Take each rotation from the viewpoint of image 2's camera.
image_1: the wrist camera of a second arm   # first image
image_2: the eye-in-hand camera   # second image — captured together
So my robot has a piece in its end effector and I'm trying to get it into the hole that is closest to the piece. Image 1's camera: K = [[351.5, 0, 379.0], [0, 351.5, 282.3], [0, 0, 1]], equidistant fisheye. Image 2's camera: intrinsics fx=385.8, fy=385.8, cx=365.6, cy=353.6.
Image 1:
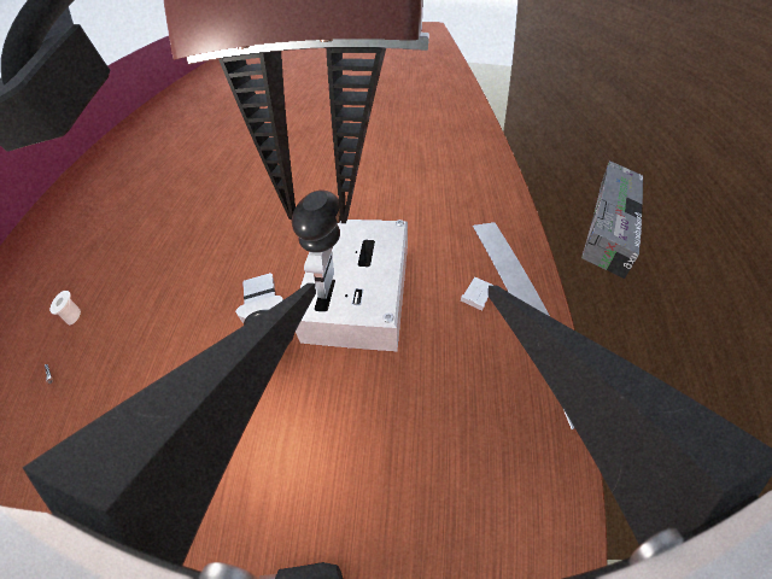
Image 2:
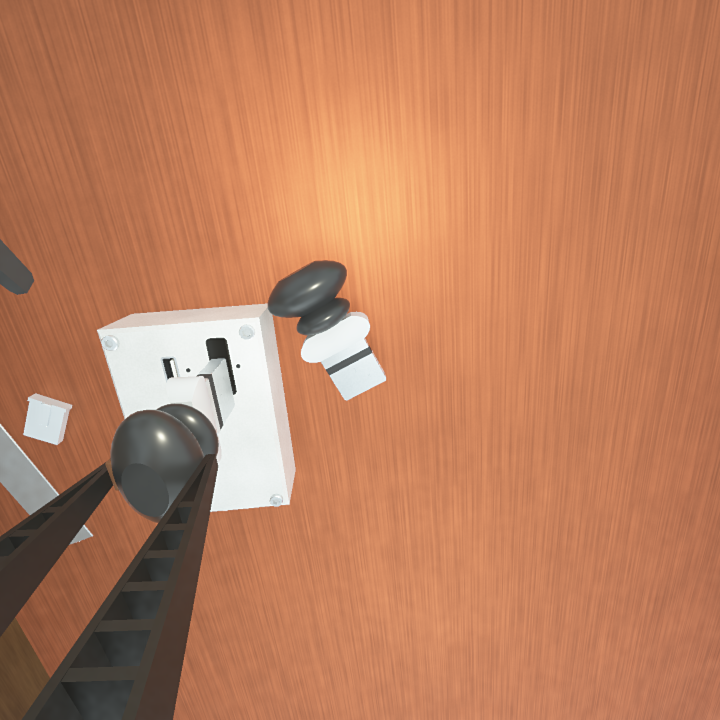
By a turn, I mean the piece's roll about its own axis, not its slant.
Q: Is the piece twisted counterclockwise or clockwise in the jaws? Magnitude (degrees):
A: 0.0°
